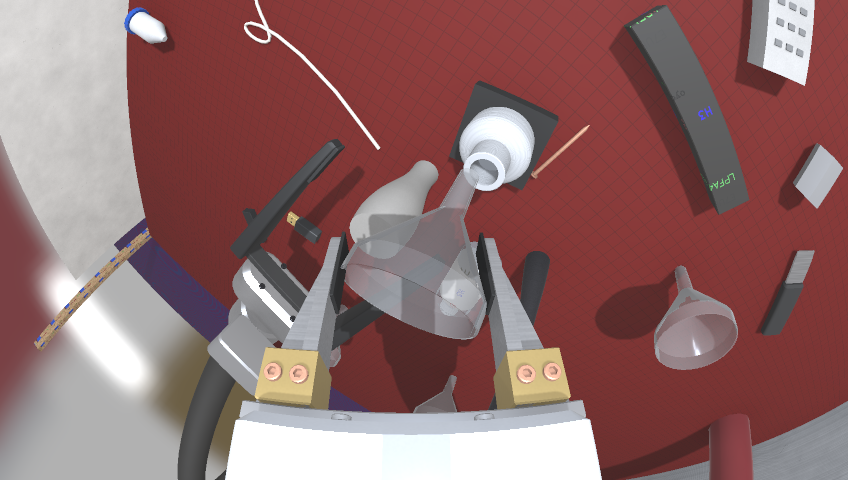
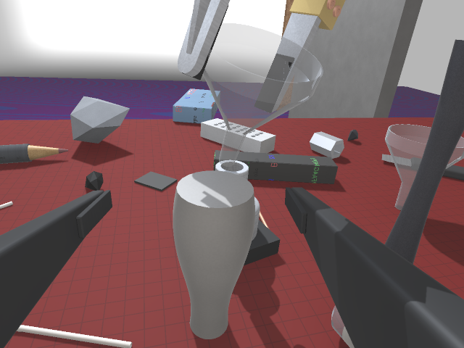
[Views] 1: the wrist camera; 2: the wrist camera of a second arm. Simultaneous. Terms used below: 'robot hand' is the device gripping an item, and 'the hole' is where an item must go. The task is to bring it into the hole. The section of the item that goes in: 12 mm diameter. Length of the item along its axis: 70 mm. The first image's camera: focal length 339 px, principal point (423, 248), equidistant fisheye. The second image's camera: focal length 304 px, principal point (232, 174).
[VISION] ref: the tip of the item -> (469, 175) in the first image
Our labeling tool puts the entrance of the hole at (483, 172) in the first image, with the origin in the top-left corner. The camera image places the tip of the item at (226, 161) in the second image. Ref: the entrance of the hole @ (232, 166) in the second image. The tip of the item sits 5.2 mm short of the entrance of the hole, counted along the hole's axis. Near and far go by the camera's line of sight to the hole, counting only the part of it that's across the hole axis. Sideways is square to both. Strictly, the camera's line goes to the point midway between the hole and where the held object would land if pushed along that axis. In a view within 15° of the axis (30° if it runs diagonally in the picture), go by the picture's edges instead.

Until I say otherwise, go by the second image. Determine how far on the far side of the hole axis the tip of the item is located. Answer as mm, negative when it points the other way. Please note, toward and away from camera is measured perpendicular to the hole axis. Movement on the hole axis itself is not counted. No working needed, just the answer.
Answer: -4
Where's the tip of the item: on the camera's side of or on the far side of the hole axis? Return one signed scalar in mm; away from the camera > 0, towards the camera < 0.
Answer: -4
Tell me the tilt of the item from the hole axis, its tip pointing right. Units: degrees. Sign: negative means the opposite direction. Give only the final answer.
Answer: -11
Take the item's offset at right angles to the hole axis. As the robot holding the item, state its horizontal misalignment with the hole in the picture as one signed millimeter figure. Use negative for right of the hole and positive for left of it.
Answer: +4 mm
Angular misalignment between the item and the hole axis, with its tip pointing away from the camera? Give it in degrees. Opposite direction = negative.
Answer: 17
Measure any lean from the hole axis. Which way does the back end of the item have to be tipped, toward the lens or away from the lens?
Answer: Away from the lens
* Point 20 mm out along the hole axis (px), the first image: (473, 192)
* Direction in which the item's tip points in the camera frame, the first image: [0.41, -0.81, 0.42]
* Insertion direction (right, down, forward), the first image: [0.36, -0.61, 0.71]
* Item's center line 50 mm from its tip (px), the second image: (250, 88)
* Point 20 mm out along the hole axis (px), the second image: (234, 136)
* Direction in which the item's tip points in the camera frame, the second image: [-0.25, 0.70, 0.67]
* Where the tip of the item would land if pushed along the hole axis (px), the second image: (225, 169)
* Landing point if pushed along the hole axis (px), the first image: (472, 170)
